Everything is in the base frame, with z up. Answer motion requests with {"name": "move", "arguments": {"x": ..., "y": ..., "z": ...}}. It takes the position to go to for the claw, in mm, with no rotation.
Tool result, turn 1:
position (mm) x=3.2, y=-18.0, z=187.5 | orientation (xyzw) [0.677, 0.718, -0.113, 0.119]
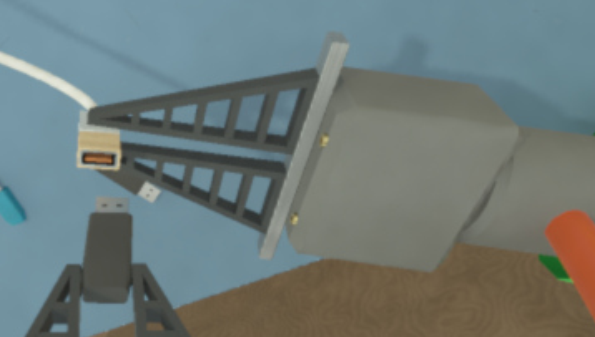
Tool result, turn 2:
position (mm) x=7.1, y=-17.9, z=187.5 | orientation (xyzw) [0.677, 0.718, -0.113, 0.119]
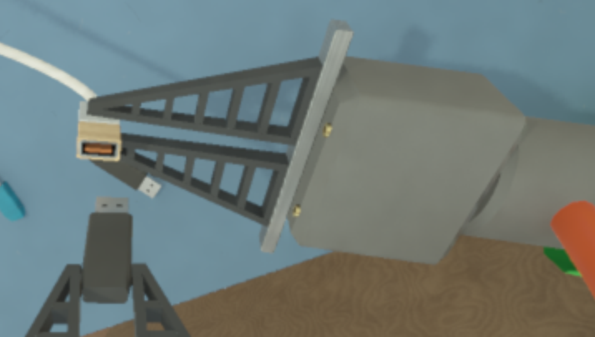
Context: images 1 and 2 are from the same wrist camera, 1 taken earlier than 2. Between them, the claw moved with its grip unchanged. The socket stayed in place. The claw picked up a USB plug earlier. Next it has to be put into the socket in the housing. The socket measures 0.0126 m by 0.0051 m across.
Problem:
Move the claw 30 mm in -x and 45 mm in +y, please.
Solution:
{"name": "move", "arguments": {"x": -22.9, "y": 27.1, "z": 187.5}}
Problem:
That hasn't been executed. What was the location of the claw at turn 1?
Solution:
x=3.2, y=-18.0, z=187.5
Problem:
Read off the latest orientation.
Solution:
[0.677, 0.718, -0.113, 0.119]
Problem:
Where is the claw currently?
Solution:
x=7.1, y=-17.9, z=187.5
